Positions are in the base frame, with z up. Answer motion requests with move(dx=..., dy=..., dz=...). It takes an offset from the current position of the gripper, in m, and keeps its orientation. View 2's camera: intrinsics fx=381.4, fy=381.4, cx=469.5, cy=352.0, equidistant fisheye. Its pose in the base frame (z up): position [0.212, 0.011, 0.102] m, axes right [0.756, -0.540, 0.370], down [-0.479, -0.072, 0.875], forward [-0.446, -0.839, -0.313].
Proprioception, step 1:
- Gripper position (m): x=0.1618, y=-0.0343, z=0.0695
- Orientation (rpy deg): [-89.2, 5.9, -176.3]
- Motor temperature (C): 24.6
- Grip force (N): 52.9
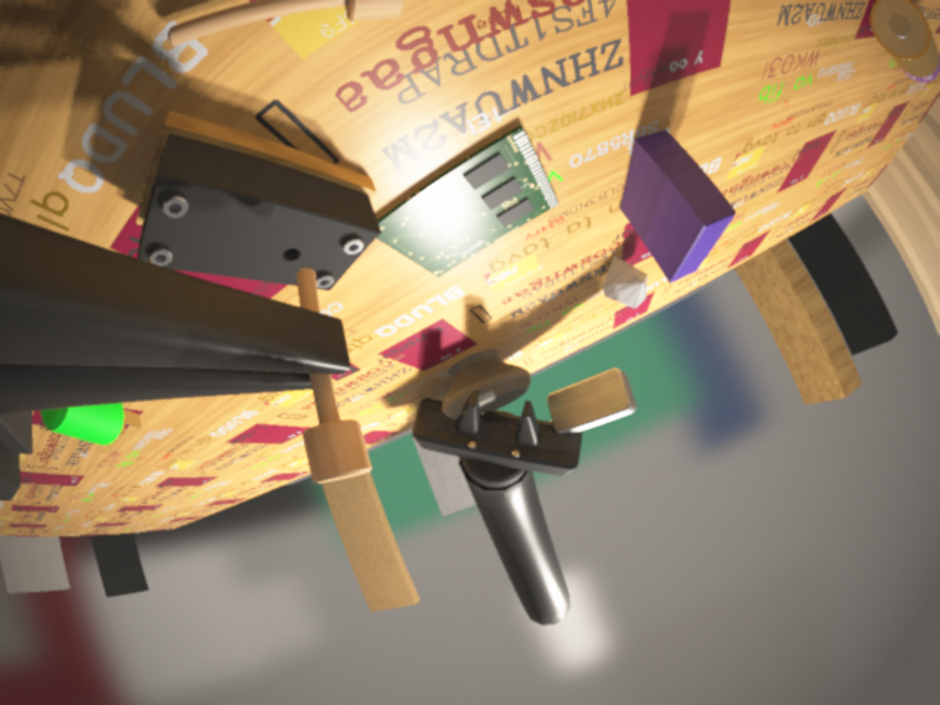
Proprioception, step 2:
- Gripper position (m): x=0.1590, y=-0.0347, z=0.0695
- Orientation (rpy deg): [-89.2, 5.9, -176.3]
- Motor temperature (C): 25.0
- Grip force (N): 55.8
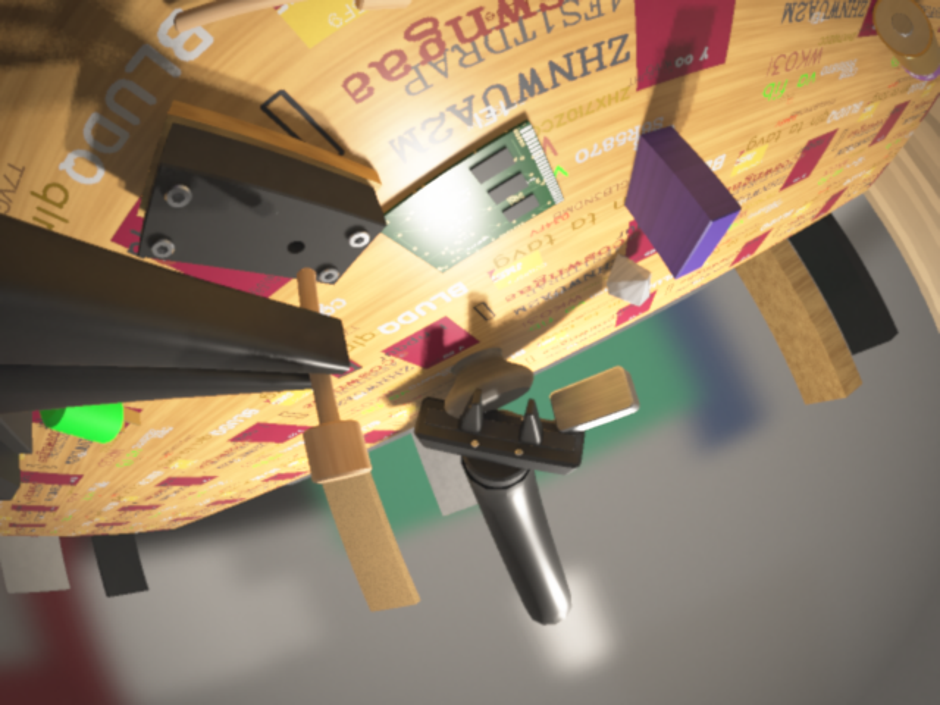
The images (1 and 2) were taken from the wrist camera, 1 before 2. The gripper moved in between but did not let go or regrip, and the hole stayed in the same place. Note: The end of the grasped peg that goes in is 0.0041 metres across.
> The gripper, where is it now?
x=0.1590, y=-0.0347, z=0.0695
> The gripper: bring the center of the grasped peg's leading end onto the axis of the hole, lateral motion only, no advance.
move(dx=-0.0044, dy=-0.0020, dz=0.0000)
